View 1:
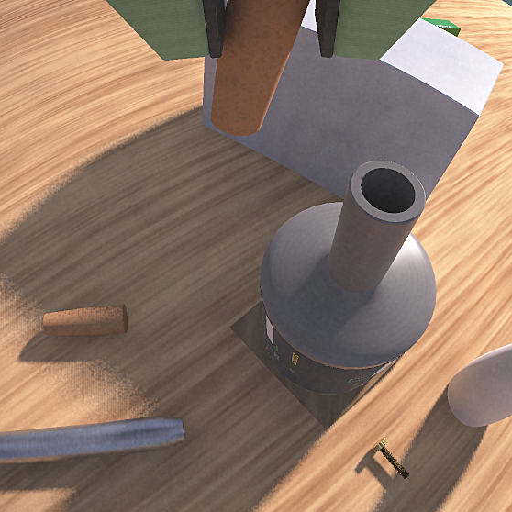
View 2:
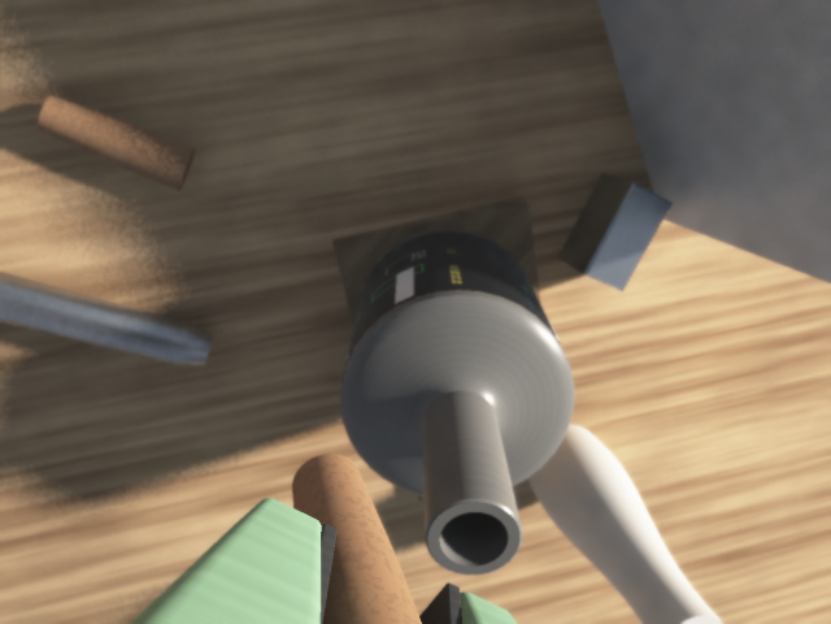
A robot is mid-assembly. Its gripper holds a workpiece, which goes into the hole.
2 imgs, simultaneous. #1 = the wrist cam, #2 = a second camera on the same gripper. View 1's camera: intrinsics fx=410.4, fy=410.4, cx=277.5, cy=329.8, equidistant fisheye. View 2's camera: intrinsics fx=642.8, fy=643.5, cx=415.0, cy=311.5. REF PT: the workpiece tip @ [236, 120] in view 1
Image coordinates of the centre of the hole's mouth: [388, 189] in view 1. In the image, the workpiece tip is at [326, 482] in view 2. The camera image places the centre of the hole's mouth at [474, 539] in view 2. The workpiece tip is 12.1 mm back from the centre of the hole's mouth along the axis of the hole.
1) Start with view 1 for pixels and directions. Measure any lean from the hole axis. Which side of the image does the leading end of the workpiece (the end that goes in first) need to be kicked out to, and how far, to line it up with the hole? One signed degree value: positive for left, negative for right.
-13°

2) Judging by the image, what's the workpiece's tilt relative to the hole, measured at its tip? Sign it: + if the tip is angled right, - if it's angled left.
-13°

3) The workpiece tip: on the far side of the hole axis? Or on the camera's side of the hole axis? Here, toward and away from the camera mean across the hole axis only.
far side

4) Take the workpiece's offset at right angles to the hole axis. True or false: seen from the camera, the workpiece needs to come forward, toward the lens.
True

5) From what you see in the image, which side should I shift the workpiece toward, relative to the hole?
The right

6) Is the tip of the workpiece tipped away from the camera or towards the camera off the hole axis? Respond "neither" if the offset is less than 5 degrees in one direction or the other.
towards

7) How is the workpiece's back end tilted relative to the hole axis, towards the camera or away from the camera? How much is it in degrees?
10 degrees away
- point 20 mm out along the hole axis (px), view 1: [417, 118]
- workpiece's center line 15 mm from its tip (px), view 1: [254, 47]
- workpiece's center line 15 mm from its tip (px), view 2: [346, 563]
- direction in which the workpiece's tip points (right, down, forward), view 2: [-0.28, -0.38, 0.88]
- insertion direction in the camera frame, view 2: [0.00, -0.38, 0.93]
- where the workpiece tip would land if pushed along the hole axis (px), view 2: [336, 432]
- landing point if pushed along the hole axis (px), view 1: [240, 162]

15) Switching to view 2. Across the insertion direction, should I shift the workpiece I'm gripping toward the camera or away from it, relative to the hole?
I should shift it away from the camera.

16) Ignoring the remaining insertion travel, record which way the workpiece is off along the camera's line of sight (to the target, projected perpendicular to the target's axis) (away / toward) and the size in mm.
Toward, 20.2 mm
